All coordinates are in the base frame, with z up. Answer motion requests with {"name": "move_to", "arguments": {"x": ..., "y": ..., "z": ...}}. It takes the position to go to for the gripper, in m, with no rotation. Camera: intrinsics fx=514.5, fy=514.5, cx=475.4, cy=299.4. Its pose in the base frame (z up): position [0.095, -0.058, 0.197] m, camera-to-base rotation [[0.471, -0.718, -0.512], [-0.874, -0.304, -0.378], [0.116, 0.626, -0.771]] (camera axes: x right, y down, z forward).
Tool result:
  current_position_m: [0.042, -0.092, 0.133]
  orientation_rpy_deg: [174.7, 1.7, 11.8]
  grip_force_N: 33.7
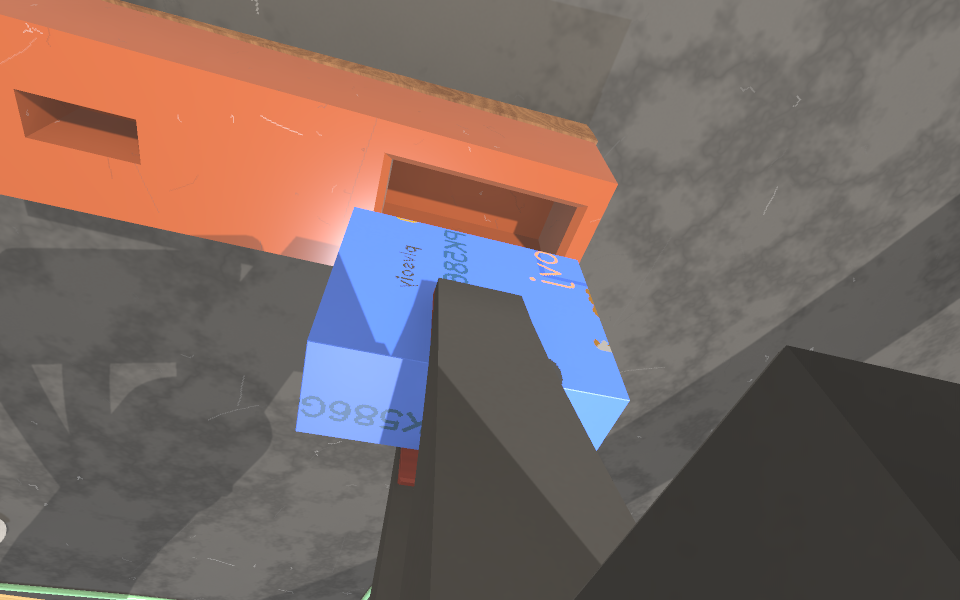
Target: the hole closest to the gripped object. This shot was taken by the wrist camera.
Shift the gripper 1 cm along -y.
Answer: {"name": "move_to", "arguments": {"x": 0.042, "y": -0.102, "z": 0.133}}
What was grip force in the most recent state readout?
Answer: 33.7 N
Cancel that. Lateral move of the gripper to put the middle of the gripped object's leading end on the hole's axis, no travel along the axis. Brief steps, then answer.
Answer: Now at [0.042, -0.092, 0.133]
Move by [-0.006, -0.008, 0.001]
x: 0.042 - 0.006 = 0.036
y: -0.092 - 0.008 = -0.100
z: 0.133 + 0.001 = 0.134
Answer: {"name": "move_to", "arguments": {"x": 0.036, "y": -0.100, "z": 0.134}}
